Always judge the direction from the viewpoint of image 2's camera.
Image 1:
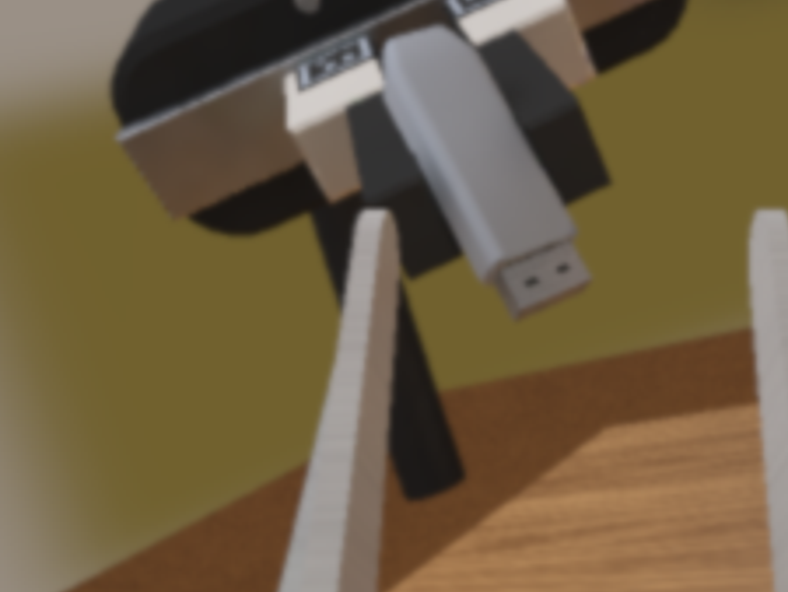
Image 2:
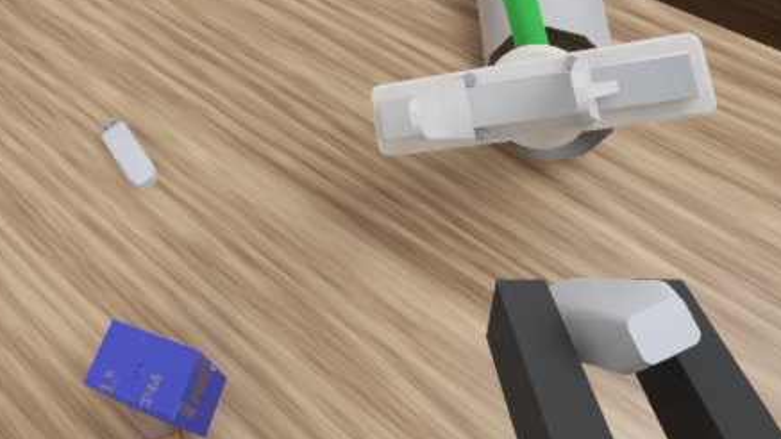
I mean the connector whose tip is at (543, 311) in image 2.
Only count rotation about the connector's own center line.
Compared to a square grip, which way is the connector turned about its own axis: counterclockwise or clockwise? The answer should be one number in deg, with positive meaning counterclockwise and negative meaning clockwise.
+22

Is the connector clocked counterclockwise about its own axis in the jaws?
yes
